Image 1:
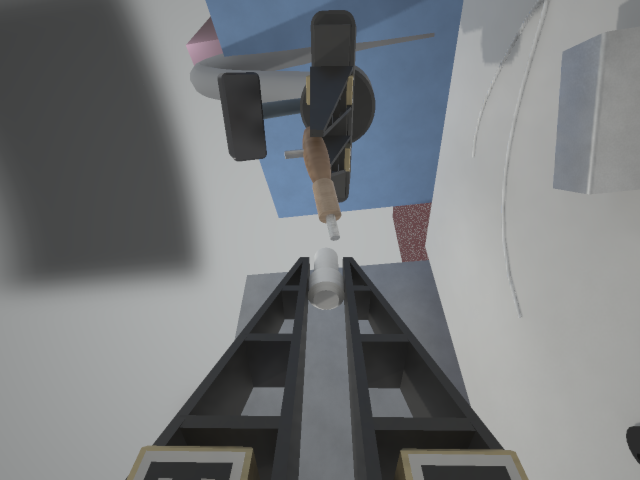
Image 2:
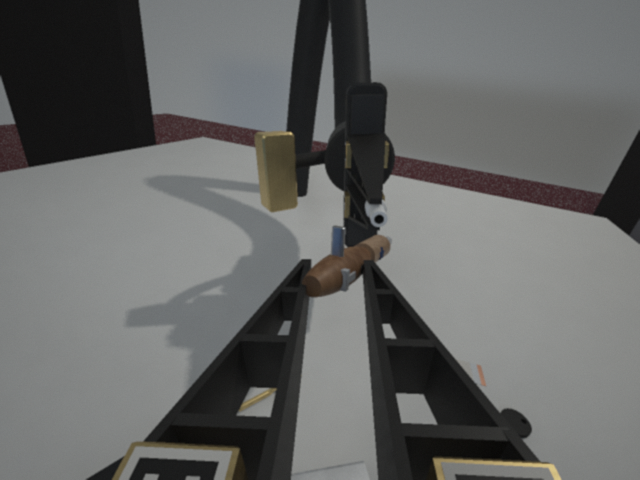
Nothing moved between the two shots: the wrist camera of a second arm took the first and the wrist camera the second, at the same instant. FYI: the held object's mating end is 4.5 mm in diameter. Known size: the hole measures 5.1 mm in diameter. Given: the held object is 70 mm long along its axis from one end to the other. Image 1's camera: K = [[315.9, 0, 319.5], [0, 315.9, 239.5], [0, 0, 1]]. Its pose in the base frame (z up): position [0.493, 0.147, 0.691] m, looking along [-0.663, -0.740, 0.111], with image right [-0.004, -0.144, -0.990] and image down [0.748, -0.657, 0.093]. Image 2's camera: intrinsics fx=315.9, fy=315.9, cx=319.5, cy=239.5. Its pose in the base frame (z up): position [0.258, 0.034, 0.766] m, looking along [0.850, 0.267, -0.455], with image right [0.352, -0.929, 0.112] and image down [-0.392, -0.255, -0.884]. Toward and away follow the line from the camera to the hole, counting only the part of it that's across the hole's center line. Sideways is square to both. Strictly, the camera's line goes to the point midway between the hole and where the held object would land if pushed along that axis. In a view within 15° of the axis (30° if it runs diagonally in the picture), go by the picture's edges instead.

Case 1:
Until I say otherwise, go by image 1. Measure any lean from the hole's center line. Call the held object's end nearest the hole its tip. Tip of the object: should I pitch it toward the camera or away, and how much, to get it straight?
Toward, 28°

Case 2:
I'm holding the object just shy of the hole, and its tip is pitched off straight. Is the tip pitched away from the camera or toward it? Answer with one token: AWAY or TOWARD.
AWAY

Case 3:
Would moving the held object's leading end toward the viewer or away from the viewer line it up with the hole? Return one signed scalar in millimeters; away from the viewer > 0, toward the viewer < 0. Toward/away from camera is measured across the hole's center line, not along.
-2.5

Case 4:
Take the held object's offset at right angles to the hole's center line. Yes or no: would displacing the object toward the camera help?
Yes

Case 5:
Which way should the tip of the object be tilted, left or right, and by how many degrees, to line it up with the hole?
Left, 10 degrees

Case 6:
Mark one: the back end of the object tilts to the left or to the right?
left

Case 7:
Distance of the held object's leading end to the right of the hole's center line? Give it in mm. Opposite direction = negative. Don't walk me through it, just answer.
+3.9
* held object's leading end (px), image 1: [335, 238]
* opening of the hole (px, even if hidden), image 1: [326, 257]
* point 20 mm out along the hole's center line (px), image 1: [326, 231]
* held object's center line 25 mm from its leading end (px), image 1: [324, 194]
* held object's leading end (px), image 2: [387, 240]
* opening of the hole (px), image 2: [379, 219]
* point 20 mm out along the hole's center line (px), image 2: [383, 234]
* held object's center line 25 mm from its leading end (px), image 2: [368, 252]
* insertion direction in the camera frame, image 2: [0.06, -0.42, 0.90]
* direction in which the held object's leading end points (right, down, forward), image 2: [0.51, -0.20, 0.84]
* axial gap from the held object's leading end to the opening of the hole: 18.6 mm
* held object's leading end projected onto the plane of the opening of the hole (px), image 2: [383, 226]
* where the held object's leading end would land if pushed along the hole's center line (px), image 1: [336, 262]

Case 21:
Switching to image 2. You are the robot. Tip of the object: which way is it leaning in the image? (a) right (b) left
a

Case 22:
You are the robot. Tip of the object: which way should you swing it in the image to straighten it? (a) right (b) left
b

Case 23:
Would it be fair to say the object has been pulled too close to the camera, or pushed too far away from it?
pushed

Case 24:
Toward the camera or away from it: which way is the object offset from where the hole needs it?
Away
